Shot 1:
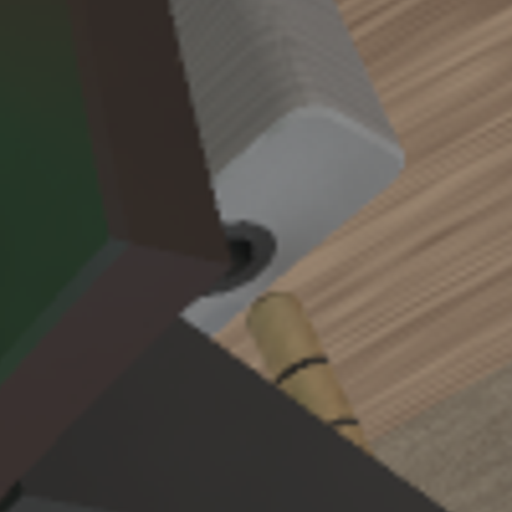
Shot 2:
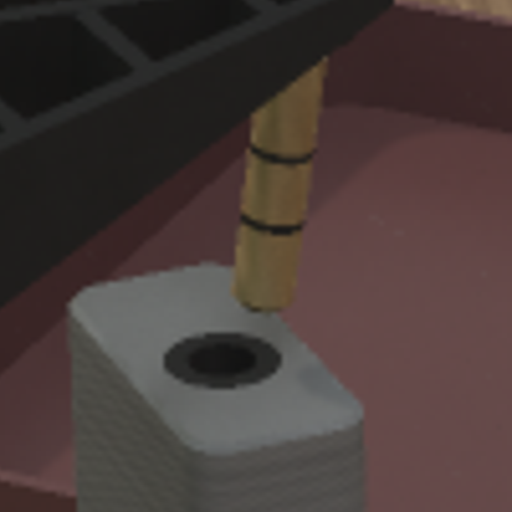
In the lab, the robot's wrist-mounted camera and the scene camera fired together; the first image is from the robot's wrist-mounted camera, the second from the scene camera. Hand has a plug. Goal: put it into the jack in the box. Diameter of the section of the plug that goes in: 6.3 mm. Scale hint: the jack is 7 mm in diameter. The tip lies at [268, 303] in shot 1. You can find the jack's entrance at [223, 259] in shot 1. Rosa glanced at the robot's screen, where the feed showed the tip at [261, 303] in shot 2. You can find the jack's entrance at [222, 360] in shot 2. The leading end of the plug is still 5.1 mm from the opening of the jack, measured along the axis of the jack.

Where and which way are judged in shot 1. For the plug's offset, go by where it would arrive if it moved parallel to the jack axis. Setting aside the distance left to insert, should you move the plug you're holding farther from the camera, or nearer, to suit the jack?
Nearer

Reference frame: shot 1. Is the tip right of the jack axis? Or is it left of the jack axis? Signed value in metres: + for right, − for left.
0.003

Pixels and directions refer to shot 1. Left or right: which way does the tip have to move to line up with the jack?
left

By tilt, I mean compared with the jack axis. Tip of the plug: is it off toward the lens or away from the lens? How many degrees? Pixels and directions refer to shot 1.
Toward the lens, 8°

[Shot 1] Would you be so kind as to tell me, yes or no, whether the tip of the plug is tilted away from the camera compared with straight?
No

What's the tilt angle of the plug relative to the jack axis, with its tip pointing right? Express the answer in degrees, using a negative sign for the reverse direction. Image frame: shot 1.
-4

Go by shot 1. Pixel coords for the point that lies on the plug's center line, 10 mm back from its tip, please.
[305, 381]

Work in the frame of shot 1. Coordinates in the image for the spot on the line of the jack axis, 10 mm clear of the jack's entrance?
[250, 332]

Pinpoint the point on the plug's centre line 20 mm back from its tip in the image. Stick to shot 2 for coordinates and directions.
[285, 119]

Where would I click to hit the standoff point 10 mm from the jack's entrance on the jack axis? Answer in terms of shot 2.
[219, 269]

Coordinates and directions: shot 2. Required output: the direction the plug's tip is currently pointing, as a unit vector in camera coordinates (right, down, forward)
[-0.10, 0.96, 0.26]

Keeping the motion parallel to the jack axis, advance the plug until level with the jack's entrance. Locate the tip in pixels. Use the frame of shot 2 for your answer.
[262, 349]

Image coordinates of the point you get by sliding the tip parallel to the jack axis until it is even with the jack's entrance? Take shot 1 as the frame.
[255, 267]
